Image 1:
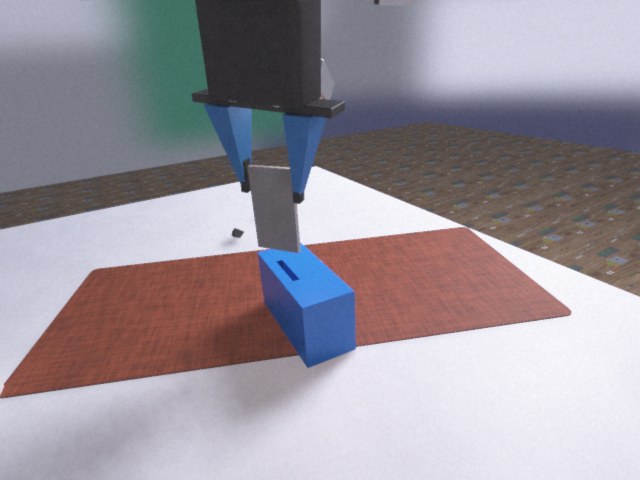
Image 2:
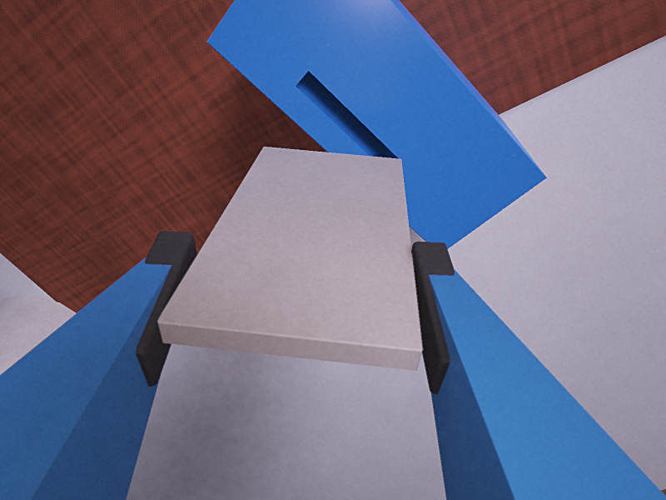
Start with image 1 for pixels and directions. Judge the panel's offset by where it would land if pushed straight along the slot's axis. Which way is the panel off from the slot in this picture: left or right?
left
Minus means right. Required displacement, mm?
-4.8 mm
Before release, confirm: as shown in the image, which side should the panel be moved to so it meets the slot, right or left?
Right
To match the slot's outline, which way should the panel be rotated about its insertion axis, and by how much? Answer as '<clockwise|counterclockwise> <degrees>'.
clockwise 39.2
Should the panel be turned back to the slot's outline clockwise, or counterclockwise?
clockwise
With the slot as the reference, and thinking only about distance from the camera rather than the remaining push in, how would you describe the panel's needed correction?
Further from the camera
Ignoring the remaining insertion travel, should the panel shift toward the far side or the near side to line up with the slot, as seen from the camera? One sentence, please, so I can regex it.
It should shift toward the far side.
